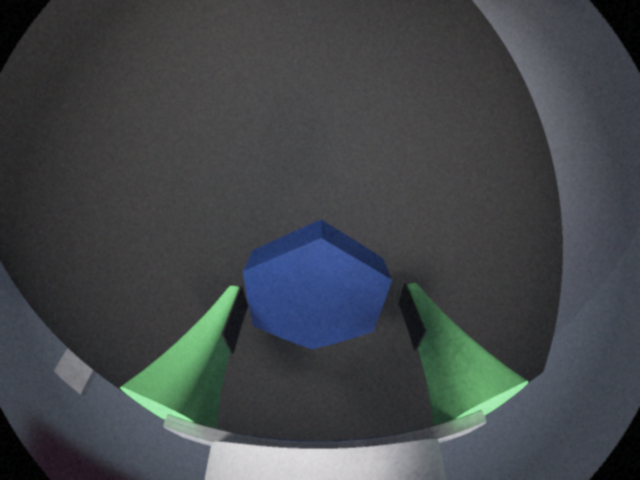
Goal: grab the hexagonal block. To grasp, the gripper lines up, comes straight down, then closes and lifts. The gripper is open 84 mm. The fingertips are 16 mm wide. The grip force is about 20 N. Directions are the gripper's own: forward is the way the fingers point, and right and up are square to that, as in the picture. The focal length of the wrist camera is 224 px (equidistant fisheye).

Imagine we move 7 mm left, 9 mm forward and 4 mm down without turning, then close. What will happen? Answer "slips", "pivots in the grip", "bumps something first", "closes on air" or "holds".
holds

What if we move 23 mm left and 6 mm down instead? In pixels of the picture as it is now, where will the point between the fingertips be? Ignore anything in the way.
(280, 304)

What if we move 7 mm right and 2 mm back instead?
(336, 299)
